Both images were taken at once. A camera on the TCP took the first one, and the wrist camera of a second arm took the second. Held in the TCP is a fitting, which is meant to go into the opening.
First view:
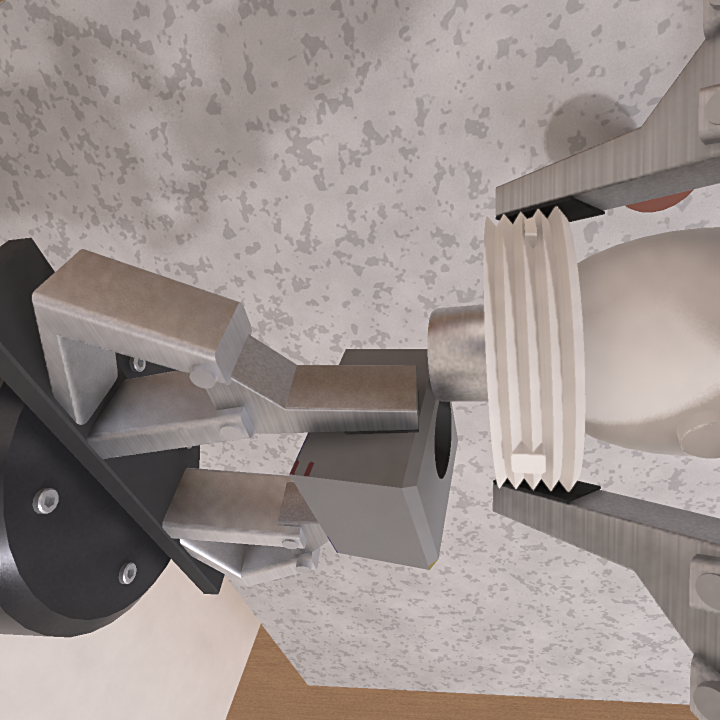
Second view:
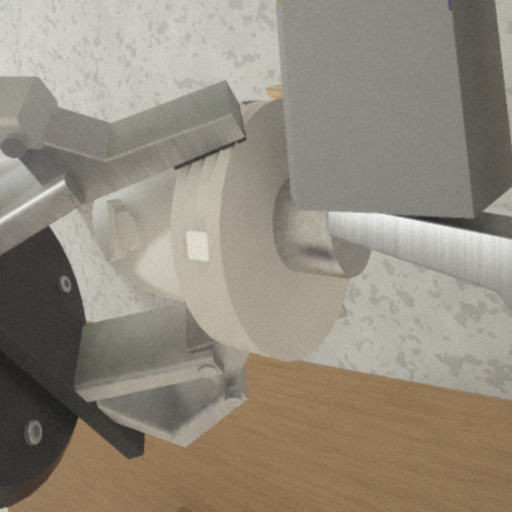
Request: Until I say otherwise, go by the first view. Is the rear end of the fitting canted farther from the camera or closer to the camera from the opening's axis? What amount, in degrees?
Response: farther, 2°
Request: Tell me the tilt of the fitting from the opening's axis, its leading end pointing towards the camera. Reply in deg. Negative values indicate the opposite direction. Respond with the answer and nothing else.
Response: 2
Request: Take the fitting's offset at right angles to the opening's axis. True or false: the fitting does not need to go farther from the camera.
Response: False
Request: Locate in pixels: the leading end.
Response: (436, 355)
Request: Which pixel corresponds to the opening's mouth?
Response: (443, 435)
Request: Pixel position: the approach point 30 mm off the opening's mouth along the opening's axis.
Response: (586, 445)
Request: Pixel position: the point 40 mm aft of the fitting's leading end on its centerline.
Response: (660, 344)
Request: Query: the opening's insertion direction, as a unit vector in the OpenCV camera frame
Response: [-0.93, -0.01, 0.37]
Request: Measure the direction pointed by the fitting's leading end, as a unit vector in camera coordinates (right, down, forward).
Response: [-0.94, 0.04, 0.34]
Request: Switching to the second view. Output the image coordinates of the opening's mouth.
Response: (339, 110)
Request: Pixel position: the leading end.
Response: (353, 226)
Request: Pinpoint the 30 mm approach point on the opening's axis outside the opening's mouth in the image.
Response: (210, 120)
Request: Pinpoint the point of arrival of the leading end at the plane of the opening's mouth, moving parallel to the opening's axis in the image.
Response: (356, 226)
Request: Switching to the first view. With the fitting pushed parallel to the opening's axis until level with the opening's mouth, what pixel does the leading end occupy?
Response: (432, 355)
